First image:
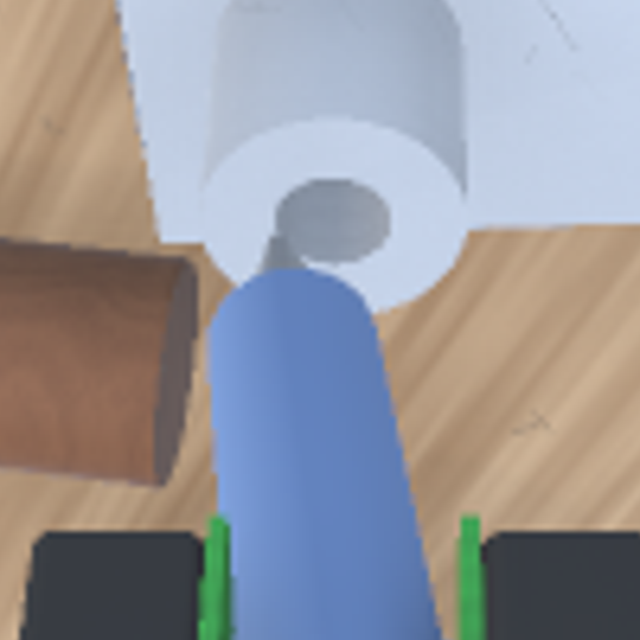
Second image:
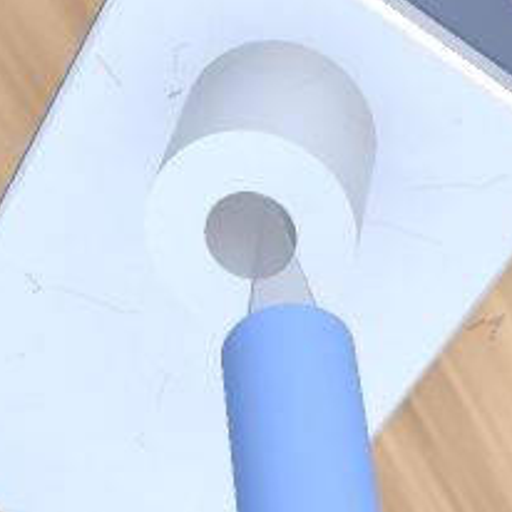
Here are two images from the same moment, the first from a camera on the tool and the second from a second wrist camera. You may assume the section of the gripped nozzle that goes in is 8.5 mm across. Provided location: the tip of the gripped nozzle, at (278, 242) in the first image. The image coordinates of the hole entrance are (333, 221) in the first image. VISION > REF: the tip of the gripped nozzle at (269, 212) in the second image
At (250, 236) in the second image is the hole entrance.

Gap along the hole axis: 2.3 mm
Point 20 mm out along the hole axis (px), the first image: (328, 395)
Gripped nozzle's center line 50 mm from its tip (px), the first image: (322, 554)
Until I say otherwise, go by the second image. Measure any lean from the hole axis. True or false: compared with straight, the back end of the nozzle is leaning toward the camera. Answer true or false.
false
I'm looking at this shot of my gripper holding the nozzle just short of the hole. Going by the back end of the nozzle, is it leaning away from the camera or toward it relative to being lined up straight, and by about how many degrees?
Away from the camera, 11.8°
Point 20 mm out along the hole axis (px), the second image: (221, 334)
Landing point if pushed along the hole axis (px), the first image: (279, 224)
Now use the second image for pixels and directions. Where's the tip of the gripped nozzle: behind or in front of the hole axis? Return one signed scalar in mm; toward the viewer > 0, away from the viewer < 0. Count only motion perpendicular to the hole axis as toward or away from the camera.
4.3
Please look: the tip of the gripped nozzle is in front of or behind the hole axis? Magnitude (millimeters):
In front, 4.3 mm
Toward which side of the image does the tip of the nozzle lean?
Left
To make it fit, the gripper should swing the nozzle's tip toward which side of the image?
Right
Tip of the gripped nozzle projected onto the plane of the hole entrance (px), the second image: (272, 202)
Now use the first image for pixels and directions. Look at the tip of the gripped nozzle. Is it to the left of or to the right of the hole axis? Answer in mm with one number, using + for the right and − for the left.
-4.4
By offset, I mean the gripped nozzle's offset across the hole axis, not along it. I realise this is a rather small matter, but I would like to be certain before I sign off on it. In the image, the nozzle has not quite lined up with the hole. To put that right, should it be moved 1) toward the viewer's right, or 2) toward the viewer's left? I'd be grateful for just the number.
1
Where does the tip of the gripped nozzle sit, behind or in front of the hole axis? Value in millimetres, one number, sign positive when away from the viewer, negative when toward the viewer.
0.5
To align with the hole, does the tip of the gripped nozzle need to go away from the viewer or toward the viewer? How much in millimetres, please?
Toward, 0.5 mm
